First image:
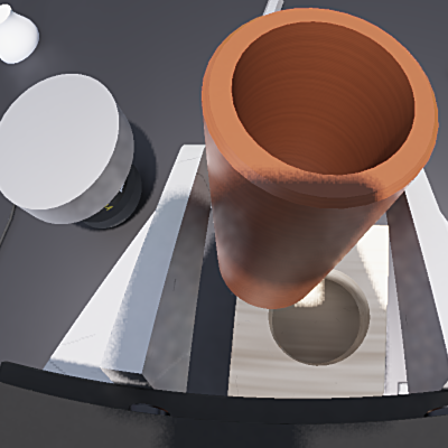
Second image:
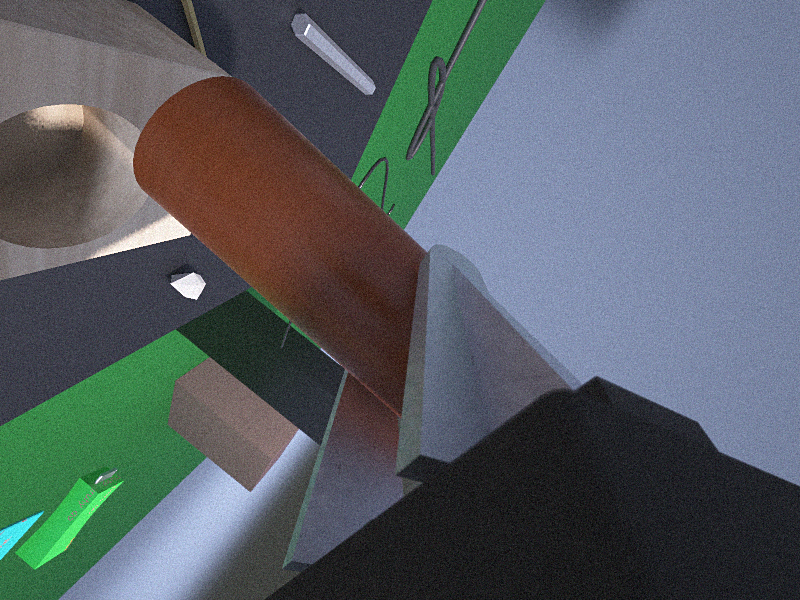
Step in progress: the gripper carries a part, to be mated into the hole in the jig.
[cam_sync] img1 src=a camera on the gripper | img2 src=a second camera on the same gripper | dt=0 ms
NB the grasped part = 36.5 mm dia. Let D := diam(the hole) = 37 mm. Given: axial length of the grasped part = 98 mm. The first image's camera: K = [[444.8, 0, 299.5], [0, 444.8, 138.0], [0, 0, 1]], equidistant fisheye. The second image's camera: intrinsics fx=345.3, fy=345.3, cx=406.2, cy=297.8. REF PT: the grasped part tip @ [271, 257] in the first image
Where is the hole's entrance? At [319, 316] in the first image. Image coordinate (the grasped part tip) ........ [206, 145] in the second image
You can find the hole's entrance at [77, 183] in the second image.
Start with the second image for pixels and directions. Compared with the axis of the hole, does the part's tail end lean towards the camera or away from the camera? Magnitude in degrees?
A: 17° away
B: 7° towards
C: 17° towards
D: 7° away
D

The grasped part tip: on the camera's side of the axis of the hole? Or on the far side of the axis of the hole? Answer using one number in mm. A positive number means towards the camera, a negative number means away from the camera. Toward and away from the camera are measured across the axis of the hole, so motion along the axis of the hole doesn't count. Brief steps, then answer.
Tip at [206, 145], hole at [77, 183]
Gap along the axis ≈ 12.9 mm
Pushed straight in, it lands at [166, 114]
Its miss has a component of 11.8 px away from the camera
Scale that way ≈ 3.91 px/mm
Offset = 11.8 / 3.91 = 3.0 mm
Answer: -3.0

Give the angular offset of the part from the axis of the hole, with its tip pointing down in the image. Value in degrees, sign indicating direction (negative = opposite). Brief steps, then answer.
Tip at [206, 145]
50 mm back along its center line: [355, 281]
If it were straight, that would be at [363, 267]
The difference has a component of 13.0 px down in the image
At about 3.94 px/mm, that's 13.0 / 3.94 = 3.3 mm
Its tail end leans asin(3.3 / 50) = 4° that way, so its tip points up in the image
Answer: -4

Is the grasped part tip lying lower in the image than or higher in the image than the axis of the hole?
Higher

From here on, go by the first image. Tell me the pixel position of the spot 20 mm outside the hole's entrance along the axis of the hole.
[322, 311]

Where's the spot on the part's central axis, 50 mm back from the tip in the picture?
[287, 206]

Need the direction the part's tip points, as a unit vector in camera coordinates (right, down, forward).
[-0.14, 0.49, 0.86]

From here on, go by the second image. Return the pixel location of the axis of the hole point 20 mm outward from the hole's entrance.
[143, 236]

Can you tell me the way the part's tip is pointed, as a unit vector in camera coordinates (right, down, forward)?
[-0.73, -0.68, -0.08]

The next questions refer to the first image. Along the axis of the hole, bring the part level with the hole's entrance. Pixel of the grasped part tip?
[273, 264]

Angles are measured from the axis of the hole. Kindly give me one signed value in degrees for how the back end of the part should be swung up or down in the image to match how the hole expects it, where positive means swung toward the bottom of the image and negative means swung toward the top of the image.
+3°

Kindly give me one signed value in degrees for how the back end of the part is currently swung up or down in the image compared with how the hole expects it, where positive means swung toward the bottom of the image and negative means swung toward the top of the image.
-3°

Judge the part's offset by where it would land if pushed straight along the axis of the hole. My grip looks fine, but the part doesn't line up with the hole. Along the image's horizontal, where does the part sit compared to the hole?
To the left of it.

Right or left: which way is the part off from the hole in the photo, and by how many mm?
Left, 17.1 mm
